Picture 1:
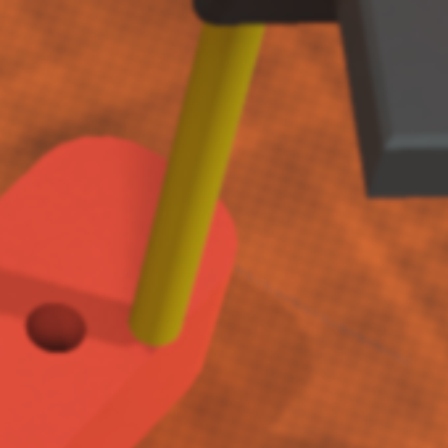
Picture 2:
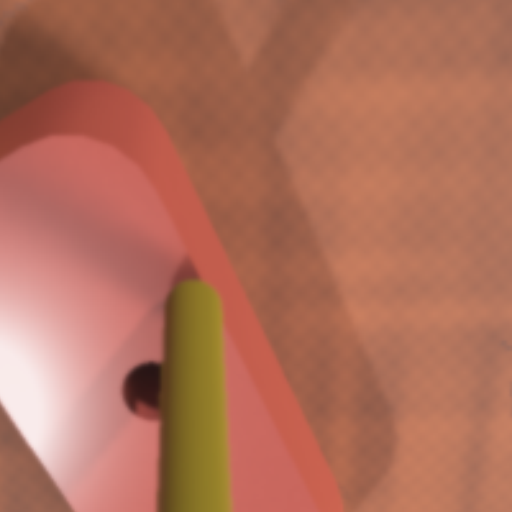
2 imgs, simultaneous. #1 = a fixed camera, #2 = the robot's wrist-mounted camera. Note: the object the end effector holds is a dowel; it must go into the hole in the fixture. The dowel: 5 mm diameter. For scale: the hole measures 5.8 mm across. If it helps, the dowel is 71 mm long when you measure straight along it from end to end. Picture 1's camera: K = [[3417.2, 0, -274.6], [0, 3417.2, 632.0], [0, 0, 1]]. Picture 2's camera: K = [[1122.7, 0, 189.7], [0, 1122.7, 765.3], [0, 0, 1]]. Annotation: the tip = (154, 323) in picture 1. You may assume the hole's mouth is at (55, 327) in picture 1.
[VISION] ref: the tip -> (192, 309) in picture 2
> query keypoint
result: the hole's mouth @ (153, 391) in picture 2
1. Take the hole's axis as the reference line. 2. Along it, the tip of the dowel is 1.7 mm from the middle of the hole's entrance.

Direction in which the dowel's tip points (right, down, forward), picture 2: [0.00, -0.71, 0.71]
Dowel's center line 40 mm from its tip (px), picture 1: (222, 67)
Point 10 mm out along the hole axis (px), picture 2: (147, 443)
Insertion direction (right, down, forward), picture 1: [-0.05, 0.48, 0.88]
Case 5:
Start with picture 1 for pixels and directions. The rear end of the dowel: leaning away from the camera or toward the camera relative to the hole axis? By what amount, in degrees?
Toward, 2.2°
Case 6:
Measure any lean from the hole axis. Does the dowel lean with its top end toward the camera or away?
toward
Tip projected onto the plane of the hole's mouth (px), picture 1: (152, 333)
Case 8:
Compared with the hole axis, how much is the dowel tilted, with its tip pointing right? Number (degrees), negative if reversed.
0.5
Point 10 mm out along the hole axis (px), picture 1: (70, 266)
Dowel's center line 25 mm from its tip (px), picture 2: (193, 458)
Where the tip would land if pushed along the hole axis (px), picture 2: (193, 301)
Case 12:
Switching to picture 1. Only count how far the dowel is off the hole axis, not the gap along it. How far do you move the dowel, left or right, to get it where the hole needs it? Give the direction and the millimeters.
8.8 mm left
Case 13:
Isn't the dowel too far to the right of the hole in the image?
Yes
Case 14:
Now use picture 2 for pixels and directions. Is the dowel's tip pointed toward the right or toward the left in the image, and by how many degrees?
Toward the left, 1.6°
